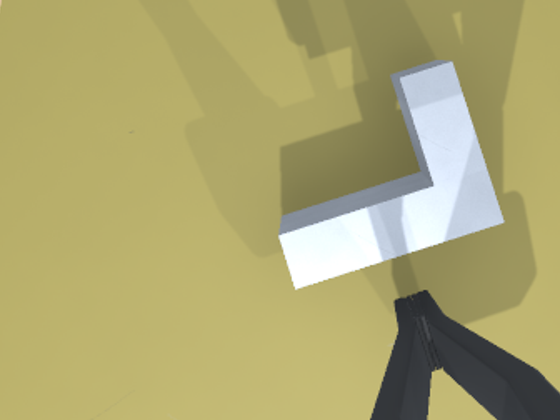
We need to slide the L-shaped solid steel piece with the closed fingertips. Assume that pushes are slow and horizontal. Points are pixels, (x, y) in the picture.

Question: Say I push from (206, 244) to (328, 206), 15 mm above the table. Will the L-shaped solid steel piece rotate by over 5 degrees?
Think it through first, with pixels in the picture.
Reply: In the picture, it goes mostly right.
The center of mass is at (403, 184).
The push's line passes through the center of mass.
Pushing right, through the center of mass, slides it with almost no turn.
Answer: No.
